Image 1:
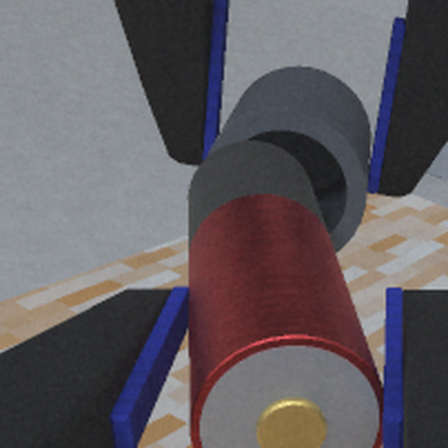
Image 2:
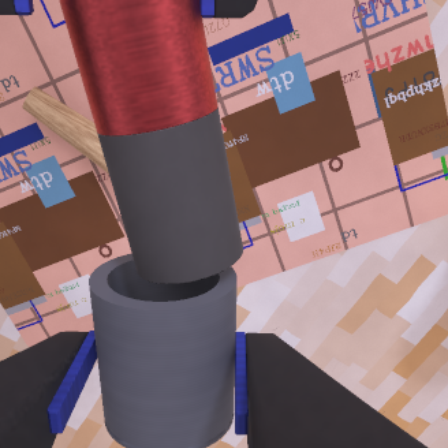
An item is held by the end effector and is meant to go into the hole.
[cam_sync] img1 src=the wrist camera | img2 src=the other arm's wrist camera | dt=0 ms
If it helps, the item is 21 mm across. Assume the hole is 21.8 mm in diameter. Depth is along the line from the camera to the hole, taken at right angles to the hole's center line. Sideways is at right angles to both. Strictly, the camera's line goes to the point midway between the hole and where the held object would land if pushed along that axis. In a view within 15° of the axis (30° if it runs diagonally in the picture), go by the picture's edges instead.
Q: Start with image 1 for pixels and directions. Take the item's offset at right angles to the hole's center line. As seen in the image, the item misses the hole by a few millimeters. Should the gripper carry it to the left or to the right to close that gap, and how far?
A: To the right, 4.7 mm
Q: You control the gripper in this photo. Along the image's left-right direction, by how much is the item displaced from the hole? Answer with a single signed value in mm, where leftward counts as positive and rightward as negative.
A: +4.7 mm
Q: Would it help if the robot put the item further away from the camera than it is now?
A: No
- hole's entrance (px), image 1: (283, 192)
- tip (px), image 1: (251, 200)
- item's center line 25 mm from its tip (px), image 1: (261, 258)
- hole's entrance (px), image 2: (163, 276)
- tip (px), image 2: (190, 259)
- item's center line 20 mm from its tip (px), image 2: (166, 156)
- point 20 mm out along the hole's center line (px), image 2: (159, 173)
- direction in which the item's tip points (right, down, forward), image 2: [0.17, 0.84, 0.52]
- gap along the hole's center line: 3.1 mm
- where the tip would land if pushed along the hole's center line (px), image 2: (190, 274)
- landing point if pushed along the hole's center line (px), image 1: (253, 194)
